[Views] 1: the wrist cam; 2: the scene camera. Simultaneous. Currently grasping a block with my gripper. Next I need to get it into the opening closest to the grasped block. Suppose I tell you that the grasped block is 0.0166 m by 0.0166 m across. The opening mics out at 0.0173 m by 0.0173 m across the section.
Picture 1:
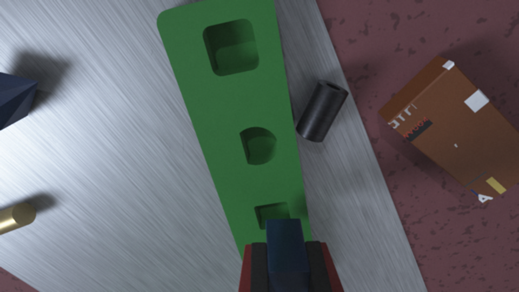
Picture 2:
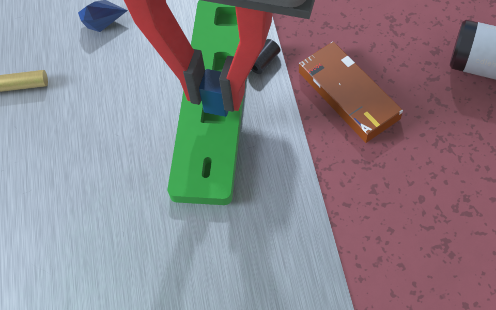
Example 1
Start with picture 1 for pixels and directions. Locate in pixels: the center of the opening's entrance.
(273, 216)
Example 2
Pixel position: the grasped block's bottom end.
(282, 230)
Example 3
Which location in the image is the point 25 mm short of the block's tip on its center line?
(287, 277)
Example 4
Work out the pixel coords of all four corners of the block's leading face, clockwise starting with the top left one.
(265, 218), (300, 217), (299, 242), (266, 242)
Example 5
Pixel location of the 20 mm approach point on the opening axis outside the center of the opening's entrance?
(275, 247)
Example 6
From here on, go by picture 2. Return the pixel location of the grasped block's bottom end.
(218, 104)
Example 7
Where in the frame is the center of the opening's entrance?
(214, 112)
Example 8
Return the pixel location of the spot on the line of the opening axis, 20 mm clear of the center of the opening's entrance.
(210, 97)
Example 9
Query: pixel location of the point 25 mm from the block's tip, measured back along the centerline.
(214, 83)
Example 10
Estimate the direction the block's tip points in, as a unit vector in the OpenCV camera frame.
[0.06, 0.47, 0.88]
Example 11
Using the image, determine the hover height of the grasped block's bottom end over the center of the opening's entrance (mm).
11 mm
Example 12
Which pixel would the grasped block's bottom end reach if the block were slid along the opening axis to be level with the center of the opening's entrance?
(220, 113)
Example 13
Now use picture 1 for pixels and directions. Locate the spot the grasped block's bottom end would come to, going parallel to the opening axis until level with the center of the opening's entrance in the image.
(281, 214)
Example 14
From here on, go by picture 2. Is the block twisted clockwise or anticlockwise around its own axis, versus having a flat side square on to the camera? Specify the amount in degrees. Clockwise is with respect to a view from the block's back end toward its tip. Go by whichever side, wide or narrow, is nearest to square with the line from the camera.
Clockwise, 25 degrees
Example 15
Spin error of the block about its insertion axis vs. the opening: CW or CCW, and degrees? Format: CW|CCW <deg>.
CW 10
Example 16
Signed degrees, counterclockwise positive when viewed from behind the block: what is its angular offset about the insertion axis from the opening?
-10
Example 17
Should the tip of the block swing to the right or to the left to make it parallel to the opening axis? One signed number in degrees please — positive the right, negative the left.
0
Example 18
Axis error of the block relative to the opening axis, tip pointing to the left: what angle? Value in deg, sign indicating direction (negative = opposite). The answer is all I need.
0
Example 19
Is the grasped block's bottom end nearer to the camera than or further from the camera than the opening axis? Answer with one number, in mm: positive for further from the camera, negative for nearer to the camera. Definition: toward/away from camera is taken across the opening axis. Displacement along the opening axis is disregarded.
-1
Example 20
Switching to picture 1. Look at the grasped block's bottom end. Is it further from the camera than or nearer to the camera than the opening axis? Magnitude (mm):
0 mm
